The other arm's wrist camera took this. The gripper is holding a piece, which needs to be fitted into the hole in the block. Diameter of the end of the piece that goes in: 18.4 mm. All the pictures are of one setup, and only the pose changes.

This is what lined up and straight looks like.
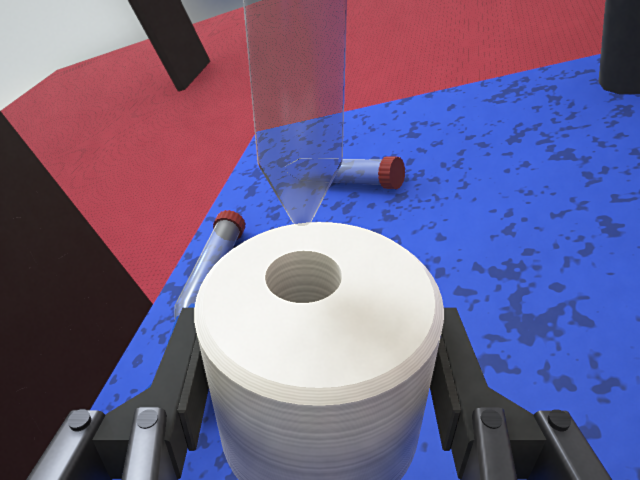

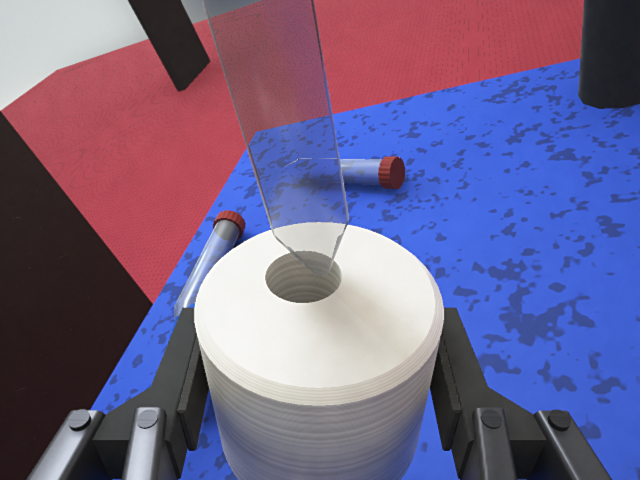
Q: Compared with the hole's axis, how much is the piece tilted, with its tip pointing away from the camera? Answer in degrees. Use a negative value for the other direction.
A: 4
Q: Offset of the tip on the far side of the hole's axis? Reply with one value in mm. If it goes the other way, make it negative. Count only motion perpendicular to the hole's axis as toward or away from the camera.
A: 0.2
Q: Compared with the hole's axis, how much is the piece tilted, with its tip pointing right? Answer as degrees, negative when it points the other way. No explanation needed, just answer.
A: 9
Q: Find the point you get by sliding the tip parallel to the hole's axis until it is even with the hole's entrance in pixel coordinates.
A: [321, 274]
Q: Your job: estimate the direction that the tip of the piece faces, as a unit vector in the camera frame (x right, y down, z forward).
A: [0.16, 0.73, 0.66]
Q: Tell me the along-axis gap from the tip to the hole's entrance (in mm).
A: 1.7 mm

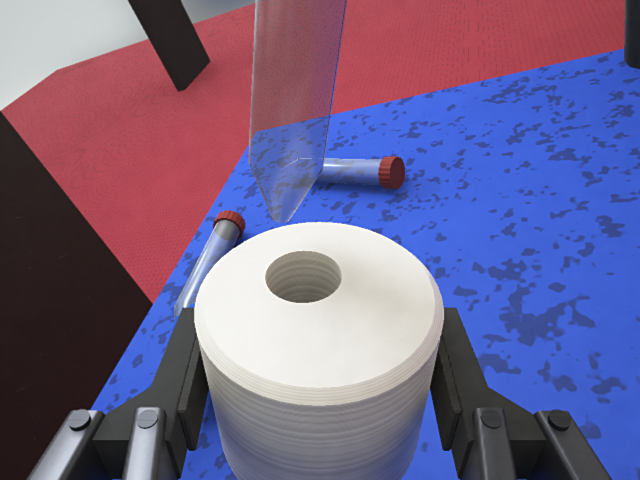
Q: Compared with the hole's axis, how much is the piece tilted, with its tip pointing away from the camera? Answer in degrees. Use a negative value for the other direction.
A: -2
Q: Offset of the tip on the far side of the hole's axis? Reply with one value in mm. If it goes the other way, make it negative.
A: 12.3
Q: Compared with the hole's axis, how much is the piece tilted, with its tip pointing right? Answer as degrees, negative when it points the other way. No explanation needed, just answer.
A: -7
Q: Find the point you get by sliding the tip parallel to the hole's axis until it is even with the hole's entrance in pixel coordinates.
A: [282, 245]
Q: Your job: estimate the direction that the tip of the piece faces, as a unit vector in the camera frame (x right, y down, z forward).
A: [-0.12, 0.81, 0.58]
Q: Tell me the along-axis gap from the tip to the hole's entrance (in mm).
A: 9.5 mm

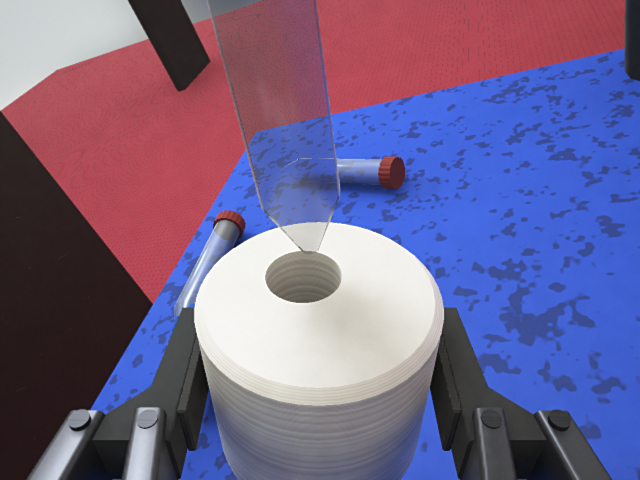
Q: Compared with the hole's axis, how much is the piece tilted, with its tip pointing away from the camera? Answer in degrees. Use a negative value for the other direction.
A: 3
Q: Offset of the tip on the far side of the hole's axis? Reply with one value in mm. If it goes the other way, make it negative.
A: 0.5
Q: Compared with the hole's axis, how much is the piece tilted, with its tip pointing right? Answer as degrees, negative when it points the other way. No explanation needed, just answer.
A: 7
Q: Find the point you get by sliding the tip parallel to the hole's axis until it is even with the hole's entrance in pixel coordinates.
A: [310, 273]
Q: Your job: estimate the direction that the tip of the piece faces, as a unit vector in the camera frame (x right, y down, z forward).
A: [0.13, 0.74, 0.66]
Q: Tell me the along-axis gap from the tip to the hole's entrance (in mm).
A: 8.7 mm

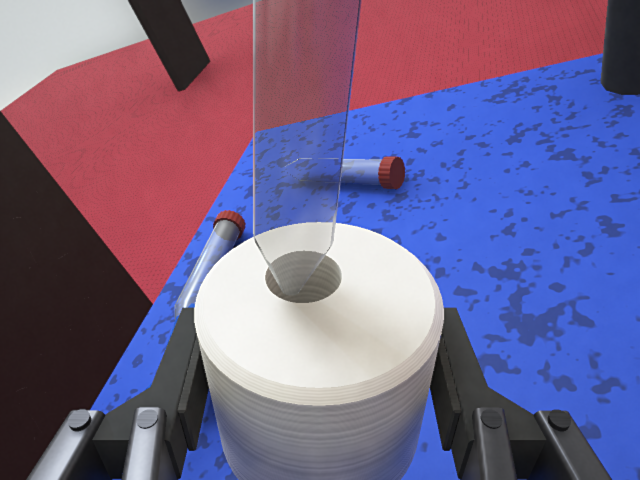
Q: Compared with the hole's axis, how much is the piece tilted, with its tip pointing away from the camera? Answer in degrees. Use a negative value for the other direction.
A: -2
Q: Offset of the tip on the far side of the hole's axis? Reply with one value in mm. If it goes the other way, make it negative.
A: -5.4
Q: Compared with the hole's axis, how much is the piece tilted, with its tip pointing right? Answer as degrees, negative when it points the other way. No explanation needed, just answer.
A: -5
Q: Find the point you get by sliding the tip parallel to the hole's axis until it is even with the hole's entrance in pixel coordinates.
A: [290, 290]
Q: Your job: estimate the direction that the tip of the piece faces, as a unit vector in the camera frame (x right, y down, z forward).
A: [-0.08, 0.81, 0.59]
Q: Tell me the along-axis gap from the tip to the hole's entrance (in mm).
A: 0.6 mm

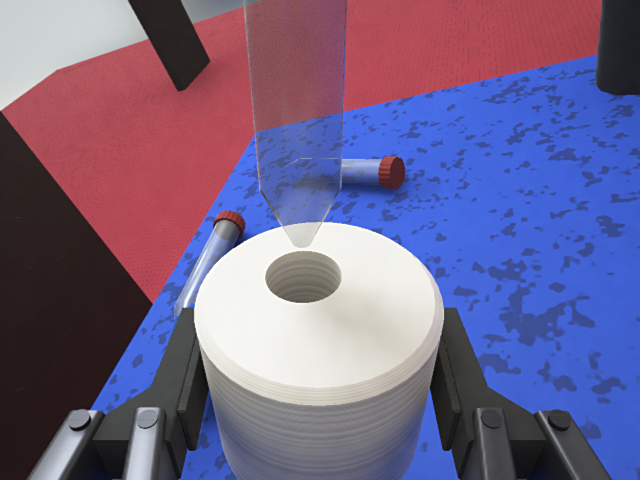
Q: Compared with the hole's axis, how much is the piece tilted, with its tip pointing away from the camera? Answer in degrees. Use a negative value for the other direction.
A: 0
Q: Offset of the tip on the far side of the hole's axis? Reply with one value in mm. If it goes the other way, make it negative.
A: 0.1
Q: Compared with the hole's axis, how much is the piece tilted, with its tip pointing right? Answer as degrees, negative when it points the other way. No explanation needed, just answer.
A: 0
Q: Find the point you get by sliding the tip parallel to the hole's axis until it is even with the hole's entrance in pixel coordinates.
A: [302, 275]
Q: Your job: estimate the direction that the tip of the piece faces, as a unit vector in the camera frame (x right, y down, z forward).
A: [0.00, 0.79, 0.61]
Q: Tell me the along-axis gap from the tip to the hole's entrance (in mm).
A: 10.9 mm

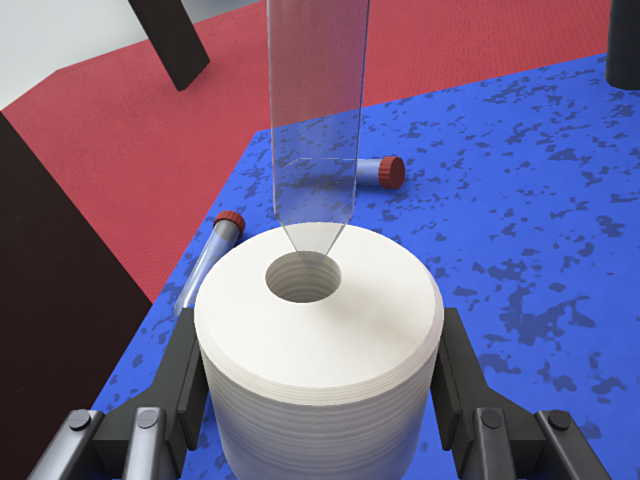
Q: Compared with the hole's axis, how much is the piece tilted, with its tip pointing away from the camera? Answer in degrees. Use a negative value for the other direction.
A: -1
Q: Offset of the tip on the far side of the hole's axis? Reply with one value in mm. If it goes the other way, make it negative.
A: -0.5
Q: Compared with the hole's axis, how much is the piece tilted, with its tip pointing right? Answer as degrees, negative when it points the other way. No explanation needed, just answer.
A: -2
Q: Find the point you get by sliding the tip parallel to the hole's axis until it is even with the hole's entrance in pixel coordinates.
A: [312, 276]
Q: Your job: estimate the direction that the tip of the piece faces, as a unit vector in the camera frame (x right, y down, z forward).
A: [-0.03, 0.80, 0.60]
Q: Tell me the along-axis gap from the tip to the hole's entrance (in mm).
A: 4.7 mm
